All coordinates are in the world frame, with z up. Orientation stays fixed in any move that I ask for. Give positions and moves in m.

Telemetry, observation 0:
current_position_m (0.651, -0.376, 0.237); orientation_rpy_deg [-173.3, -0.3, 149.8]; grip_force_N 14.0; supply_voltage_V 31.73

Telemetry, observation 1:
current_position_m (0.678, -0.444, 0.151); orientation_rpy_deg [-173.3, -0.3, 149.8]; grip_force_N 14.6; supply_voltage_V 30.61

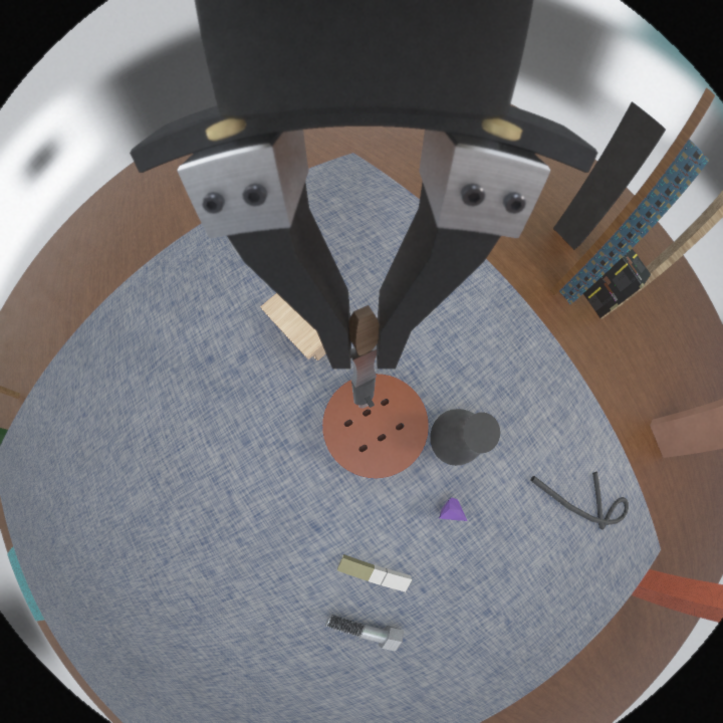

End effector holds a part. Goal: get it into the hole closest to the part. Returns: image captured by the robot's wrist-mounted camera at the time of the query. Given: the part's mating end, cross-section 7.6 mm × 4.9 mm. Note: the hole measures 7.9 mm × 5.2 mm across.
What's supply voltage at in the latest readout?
30.61 V
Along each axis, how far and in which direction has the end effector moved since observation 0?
(0.027, -0.068, -0.086)
